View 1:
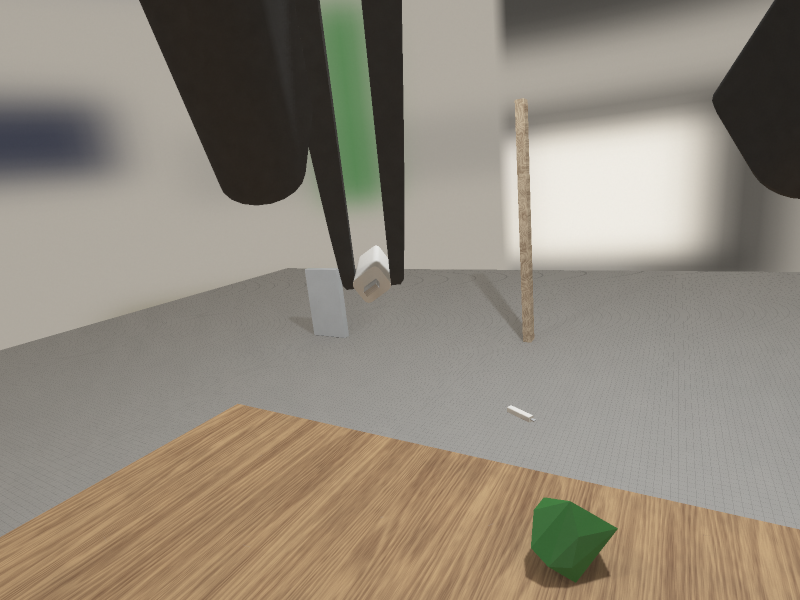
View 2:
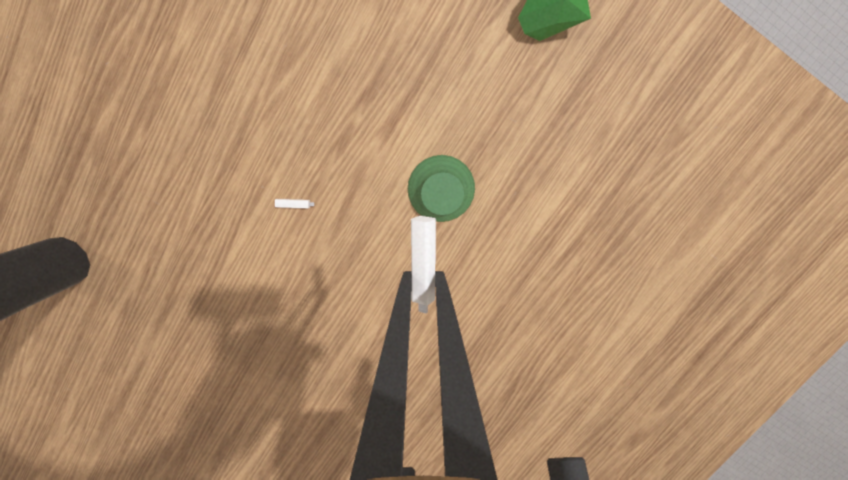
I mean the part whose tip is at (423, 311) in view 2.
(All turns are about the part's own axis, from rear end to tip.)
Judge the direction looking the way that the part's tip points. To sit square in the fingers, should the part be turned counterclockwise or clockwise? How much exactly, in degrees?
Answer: 31° counterclockwise
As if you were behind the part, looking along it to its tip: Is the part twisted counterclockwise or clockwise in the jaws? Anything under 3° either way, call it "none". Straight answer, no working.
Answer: clockwise
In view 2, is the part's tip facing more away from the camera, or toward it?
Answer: away
